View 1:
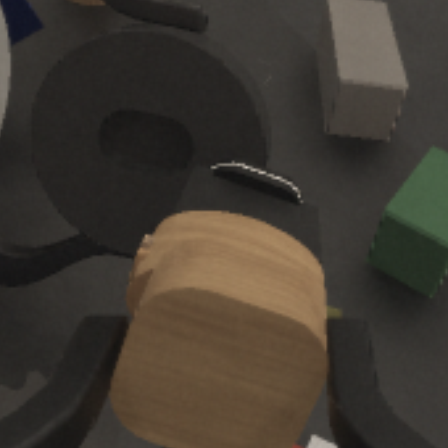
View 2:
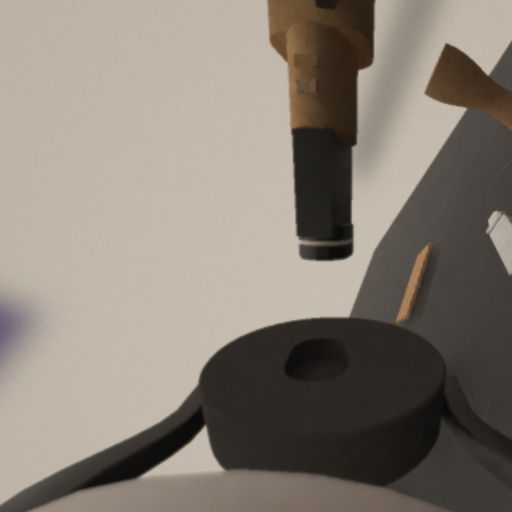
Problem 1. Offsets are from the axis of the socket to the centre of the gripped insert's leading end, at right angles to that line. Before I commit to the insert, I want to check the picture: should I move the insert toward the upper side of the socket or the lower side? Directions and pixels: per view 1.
Move it toward the upper side in the picture.
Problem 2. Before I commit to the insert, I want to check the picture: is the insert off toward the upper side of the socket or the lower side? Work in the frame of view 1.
It's off toward the lower side in the picture.
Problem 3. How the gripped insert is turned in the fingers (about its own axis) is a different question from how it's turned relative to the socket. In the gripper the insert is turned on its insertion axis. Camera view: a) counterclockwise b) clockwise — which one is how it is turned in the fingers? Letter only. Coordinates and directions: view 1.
b
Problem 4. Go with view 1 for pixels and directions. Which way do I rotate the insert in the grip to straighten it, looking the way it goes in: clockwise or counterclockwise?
counterclockwise
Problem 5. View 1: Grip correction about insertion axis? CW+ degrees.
-19.9°
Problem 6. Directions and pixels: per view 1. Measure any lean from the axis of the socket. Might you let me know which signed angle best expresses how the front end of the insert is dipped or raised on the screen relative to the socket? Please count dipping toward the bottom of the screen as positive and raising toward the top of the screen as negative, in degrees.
-1.5°
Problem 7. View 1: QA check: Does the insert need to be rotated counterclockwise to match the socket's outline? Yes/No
Yes
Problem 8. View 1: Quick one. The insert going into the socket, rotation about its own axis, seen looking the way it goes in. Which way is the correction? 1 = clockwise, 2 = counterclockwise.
2
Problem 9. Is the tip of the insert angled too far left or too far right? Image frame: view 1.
Too far left
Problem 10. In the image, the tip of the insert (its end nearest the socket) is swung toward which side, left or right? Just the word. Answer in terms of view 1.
left
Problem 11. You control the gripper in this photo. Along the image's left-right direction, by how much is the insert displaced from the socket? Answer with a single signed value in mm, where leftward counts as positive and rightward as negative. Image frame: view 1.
-30 mm
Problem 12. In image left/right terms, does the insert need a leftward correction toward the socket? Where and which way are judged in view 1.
Yes
